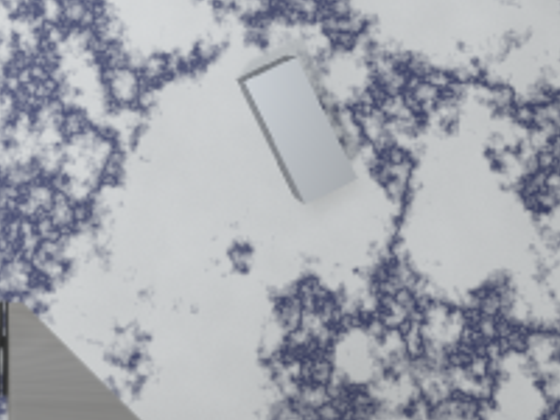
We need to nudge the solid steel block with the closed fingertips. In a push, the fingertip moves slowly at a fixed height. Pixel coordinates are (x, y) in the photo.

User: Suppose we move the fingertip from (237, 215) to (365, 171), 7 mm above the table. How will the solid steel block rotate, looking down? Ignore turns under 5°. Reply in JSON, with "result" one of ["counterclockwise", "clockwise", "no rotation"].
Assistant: {"result": "counterclockwise"}
